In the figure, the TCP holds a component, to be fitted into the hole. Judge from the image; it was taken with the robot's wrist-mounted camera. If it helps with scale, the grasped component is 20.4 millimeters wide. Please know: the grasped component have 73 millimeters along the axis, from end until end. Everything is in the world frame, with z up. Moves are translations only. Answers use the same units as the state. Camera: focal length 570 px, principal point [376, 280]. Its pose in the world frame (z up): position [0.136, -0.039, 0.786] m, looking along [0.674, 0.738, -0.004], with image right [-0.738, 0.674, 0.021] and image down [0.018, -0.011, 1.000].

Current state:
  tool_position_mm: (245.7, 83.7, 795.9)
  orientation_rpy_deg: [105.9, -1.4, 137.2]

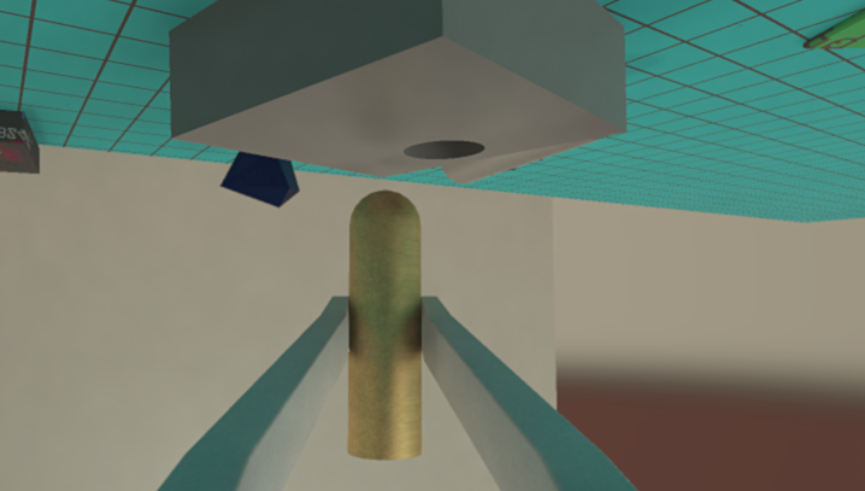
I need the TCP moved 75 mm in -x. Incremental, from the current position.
(-75.0, 0.0, 0.0)
